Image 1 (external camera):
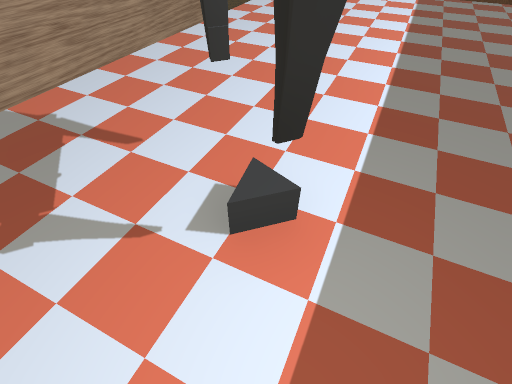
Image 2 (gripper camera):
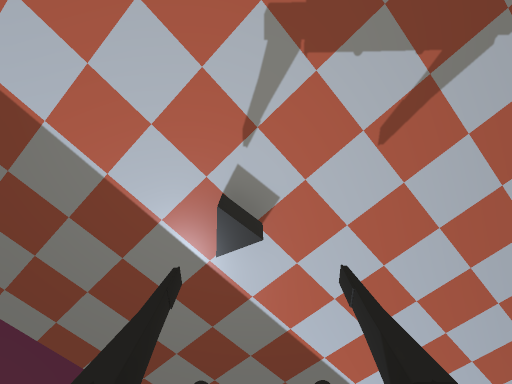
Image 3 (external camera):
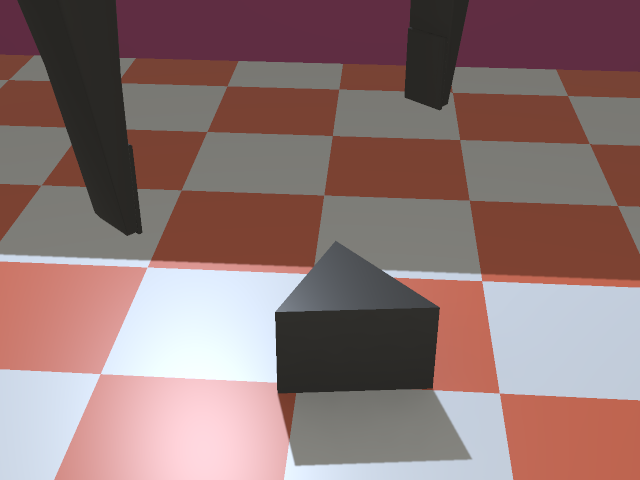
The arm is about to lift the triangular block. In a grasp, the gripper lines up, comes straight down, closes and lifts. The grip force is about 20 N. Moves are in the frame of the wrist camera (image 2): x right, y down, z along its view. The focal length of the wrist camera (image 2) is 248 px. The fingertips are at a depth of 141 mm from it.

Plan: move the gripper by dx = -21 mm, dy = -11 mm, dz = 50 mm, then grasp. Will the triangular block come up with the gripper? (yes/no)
yes

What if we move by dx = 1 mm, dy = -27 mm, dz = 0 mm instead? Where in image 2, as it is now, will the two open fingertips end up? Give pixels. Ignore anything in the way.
(183, 227) and (341, 225)

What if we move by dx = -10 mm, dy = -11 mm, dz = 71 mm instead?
(194, 234) and (299, 233)

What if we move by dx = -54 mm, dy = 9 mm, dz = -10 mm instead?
(73, 298) and (243, 296)

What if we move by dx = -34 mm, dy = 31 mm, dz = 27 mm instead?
(143, 307) and (275, 306)

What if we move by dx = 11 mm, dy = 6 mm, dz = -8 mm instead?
(197, 290) and (366, 289)

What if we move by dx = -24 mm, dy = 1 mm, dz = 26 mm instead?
(156, 263) and (290, 262)

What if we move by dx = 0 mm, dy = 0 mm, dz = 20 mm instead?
(190, 264) and (329, 263)

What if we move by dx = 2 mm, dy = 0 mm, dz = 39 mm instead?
(200, 257) and (324, 255)
